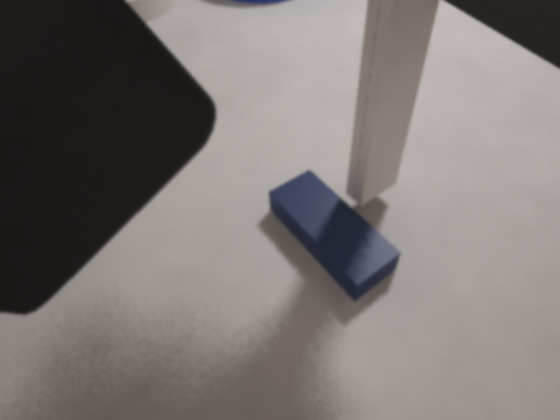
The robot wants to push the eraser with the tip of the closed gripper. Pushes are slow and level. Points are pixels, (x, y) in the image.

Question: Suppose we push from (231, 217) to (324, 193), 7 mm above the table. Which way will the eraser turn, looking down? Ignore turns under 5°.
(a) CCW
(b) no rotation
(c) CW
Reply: c
